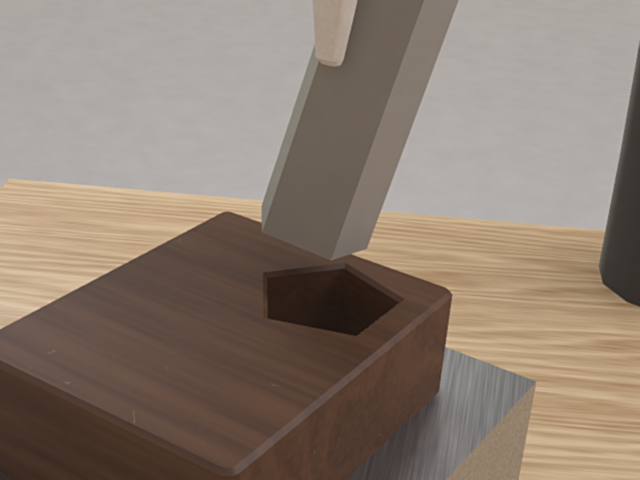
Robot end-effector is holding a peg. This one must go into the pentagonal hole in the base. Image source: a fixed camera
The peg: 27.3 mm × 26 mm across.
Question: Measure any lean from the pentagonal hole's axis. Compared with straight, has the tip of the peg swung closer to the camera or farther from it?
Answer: closer
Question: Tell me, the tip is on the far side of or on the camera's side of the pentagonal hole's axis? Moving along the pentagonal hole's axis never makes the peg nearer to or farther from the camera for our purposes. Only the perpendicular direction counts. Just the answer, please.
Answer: Far side
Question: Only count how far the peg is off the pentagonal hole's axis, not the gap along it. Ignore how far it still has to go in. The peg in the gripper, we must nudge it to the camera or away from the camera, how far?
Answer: To the camera, 11.1 mm.
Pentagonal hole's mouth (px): [326, 296]
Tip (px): [309, 232]
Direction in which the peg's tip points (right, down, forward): [-0.31, 0.89, 0.34]
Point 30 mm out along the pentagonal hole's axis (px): [336, 176]
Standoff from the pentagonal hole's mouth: 10.5 mm
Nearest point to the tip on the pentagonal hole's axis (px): [330, 255]
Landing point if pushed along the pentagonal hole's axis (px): [306, 272]
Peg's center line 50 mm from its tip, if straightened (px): [324, 23]
